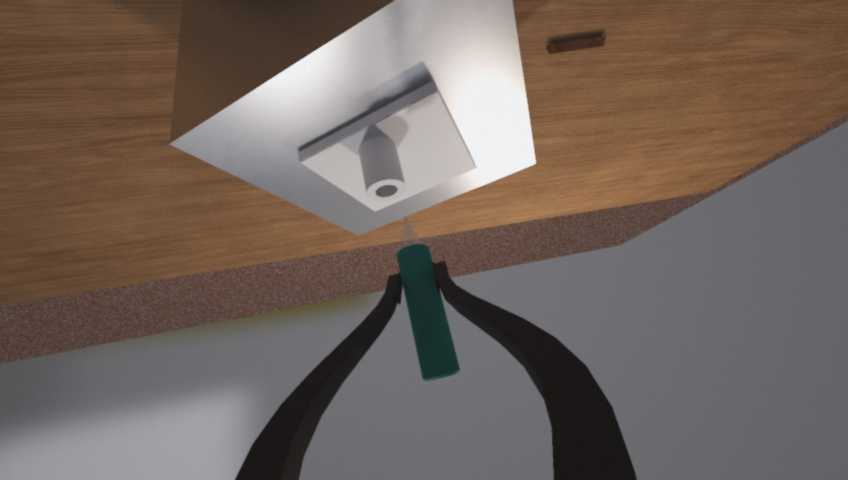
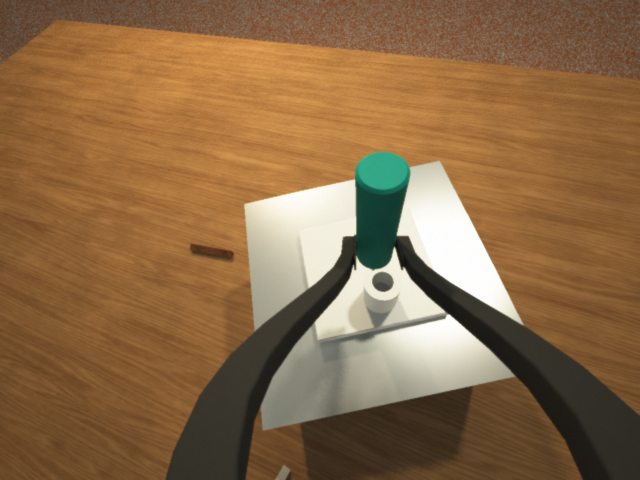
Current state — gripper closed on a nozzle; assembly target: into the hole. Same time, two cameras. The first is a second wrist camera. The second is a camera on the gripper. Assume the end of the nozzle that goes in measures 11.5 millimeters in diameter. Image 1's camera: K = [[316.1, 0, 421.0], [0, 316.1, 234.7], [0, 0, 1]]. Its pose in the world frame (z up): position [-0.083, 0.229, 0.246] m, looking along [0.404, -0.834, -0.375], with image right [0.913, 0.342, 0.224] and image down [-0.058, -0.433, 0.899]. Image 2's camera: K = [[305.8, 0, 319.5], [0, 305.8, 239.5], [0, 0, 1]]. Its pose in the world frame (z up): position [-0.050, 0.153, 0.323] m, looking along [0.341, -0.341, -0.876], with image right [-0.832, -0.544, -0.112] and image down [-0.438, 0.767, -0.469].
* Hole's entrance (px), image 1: (386, 191)
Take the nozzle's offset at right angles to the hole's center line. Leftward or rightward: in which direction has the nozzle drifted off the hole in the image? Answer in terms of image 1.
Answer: Rightward
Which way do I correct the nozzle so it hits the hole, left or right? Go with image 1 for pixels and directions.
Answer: left
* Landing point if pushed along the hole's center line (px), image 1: (398, 188)
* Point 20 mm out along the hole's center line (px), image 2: (385, 267)
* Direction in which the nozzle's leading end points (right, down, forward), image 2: [0.11, 0.47, 0.88]
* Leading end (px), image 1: (404, 217)
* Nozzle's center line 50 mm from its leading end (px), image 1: (427, 316)
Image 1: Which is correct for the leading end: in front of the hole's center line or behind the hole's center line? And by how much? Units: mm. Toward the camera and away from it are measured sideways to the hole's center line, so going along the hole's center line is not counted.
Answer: In front, 0.6 mm
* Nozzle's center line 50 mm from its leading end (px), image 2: (377, 216)
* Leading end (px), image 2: (372, 268)
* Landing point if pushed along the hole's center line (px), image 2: (371, 281)
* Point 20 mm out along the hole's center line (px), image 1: (393, 224)
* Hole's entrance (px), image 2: (382, 281)
